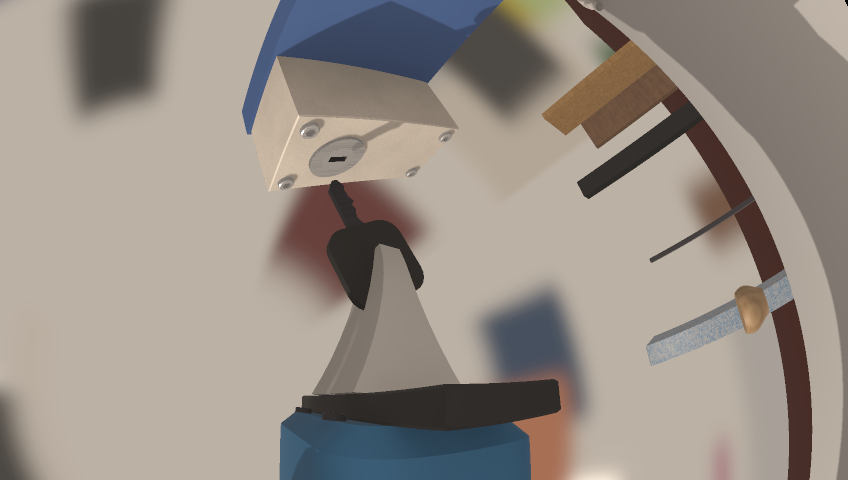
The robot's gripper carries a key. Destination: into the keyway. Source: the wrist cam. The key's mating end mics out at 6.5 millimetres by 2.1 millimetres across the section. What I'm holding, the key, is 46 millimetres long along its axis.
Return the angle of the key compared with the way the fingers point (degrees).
33
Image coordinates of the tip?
(333, 182)
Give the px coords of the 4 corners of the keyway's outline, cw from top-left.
(330, 157), (347, 156), (344, 161), (327, 162)
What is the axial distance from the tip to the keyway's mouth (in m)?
0.0085
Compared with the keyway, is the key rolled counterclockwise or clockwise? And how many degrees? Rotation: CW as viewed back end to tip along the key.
4° counterclockwise
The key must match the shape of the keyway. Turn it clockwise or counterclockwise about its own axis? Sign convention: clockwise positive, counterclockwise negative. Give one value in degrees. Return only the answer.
+4
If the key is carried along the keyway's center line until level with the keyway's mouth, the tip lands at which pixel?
(325, 163)
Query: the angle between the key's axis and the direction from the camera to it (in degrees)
59
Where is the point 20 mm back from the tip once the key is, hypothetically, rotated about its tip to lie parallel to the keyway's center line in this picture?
(355, 231)
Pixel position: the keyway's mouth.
(337, 159)
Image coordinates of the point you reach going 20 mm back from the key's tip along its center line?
(358, 228)
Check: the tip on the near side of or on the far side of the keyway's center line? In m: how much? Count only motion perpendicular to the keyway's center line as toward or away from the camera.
0.0010 m to the near side
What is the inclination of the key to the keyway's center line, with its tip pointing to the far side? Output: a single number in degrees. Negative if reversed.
+3
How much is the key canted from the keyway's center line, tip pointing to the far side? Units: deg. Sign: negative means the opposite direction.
+3
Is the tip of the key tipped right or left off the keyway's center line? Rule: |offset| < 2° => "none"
left
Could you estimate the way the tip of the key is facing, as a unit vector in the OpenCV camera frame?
[-0.51, -0.83, 0.23]
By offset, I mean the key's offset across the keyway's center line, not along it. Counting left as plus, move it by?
-4.8 mm
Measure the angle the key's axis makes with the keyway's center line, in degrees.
4
